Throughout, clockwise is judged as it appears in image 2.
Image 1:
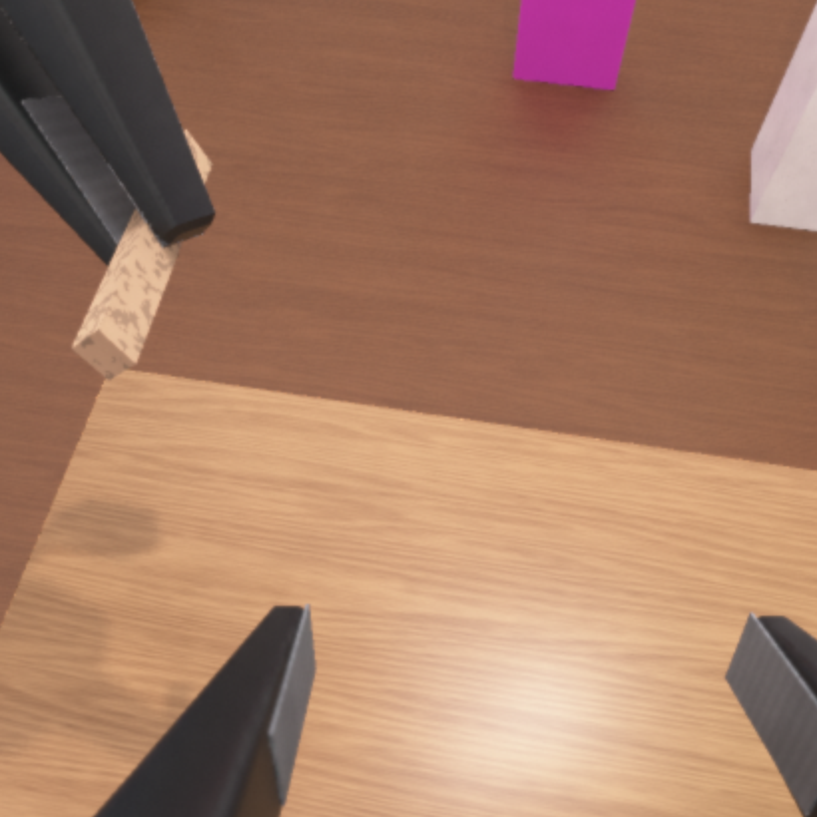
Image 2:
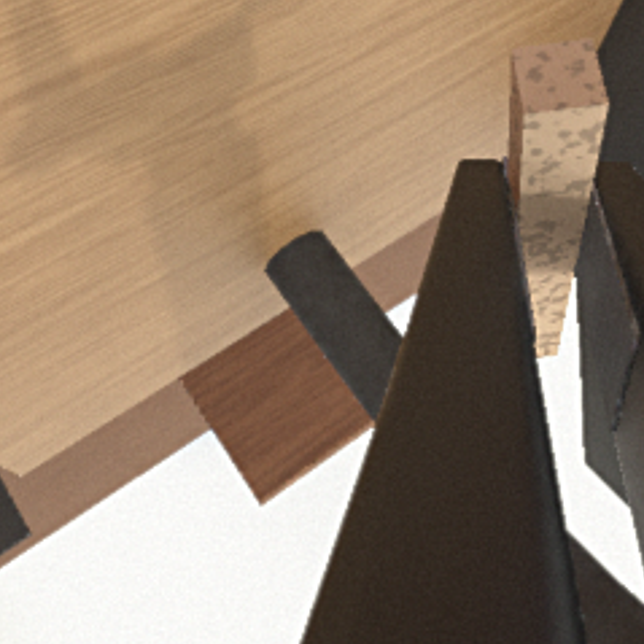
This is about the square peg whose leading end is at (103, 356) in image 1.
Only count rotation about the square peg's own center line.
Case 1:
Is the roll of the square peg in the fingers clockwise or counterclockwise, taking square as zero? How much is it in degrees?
Counterclockwise, 6°
